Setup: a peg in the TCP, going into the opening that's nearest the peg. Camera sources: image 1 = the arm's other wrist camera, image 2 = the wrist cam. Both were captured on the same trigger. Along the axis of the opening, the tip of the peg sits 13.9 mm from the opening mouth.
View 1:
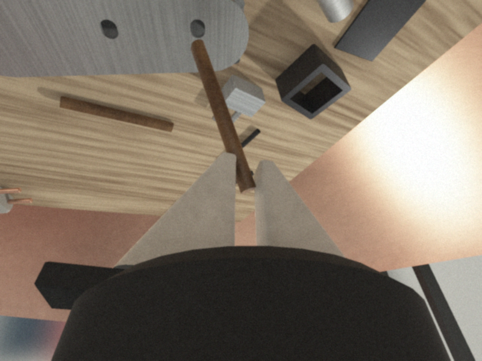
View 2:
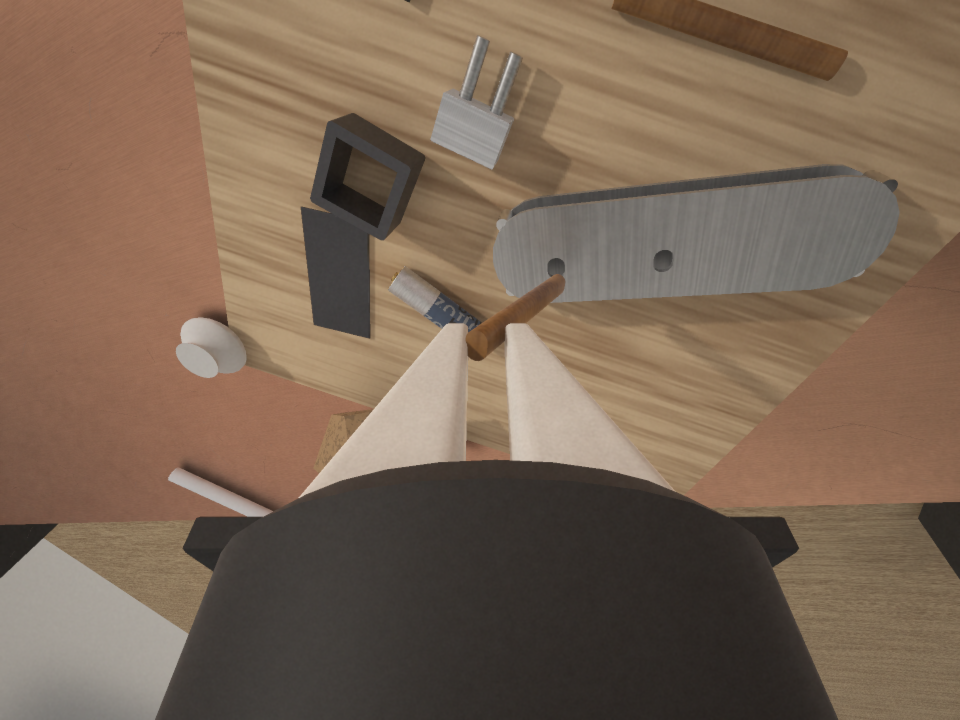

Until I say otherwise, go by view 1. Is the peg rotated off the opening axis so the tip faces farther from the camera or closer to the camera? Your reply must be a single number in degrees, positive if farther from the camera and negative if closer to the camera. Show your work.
If it were straight, the peg would be seen about 33° from end-on
It's seen about 50° from end-on
Its back end leans 50 - 33 = 17° farther from the camera, so its tip points closer to the camera
So: -17
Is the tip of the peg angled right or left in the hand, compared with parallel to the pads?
Left
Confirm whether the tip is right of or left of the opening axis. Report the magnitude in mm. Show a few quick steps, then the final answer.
Tip at [197, 46], opening at [197, 29]
Gap along the axis ≈ 13.9 mm
Pushed straight in, it lands at [195, 28]
Its miss has a component of 2.2 px left
Scale that way ≈ 2.09 px/mm
Offset = 2.2 / 2.09 = 1.1 mm
So: Left, 1.1 mm
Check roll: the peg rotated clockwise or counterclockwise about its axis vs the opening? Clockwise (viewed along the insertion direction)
Clockwise
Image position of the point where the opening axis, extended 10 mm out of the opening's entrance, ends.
[199, 41]
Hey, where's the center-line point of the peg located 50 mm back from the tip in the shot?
[231, 143]
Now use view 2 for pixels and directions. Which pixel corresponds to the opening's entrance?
[556, 268]
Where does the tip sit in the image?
[557, 284]
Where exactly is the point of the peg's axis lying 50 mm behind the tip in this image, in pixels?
[508, 321]
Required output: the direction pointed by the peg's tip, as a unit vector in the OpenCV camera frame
[0.43, -0.35, 0.83]
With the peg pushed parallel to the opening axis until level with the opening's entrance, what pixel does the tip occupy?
[558, 268]
